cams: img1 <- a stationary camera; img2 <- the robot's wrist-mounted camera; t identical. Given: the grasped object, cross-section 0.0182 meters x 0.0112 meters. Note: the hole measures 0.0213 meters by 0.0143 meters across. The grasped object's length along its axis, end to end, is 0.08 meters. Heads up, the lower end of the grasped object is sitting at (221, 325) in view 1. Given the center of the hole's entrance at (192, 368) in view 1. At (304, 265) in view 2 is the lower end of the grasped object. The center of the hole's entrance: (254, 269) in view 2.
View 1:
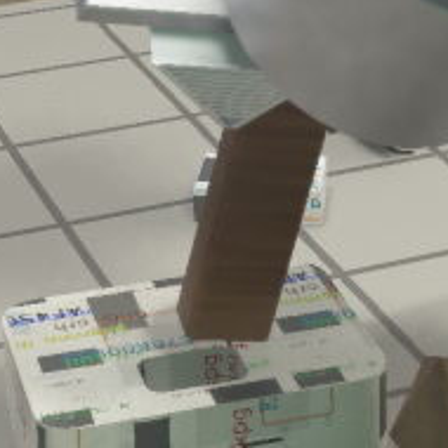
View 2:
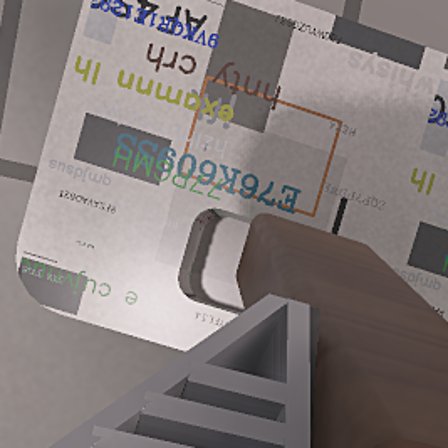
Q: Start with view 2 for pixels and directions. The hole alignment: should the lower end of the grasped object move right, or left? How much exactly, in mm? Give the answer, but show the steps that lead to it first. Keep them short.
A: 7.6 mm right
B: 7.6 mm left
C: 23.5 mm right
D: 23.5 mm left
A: Tip at (304, 265), hole at (254, 269)
Gap along the axis ≈ 7.0 mm
Pushed straight in, it lands at (305, 267)
Its miss has a component of 50.4 px right
Scale that way ≈ 6.66 px/mm
Offset = 50.4 / 6.66 = 7.6 mm
So: B
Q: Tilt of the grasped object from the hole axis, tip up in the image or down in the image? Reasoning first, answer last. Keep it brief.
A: Tip at (304, 265)
50 mm back along its center line: (378, 382)
If it were straight, that would be at (301, 241)
The difference has a component of 141.1 px down in the image
At about 11.33 px/mm, that's 141.1 / 11.33 = 12.5 mm
Its rear end leans asin(12.5 / 50) = 14° that way, so its tip points up in the image
So: Up
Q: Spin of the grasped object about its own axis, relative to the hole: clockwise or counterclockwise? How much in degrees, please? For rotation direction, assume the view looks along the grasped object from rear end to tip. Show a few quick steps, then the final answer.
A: Across its tip, its midline runs from (294, 297) to (315, 232)
Matched to the hole, that would run from (294, 297) to (315, 232)
So it's rolled about 0°
So: 0 deg
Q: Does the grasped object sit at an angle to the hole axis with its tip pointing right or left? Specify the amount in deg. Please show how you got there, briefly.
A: Tip at (304, 265)
50 mm back along its center line: (378, 382)
If it were straight, that would be at (301, 241)
The difference has a component of 76.9 px right
At about 11.26 px/mm, that's 76.9 / 11.26 = 6.8 mm
Its rear end leans asin(6.8 / 50) = 8° that way, so its tip points left
So: 8 deg left
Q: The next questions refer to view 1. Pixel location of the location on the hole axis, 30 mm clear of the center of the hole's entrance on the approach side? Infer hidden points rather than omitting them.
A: (187, 231)
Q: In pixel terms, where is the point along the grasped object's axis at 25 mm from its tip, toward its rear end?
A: (249, 223)
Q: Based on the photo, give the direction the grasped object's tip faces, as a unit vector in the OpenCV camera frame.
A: [-0.22, 0.92, 0.33]
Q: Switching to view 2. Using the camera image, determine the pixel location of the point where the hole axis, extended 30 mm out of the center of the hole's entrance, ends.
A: (238, 260)
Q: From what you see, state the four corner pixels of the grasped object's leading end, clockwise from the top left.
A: (257, 214), (369, 249), (348, 312), (238, 281)
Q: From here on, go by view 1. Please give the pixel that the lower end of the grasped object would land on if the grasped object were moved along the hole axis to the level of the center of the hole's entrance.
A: (222, 356)
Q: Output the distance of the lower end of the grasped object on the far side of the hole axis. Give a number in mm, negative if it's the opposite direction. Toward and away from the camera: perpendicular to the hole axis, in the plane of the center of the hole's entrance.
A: +4.3
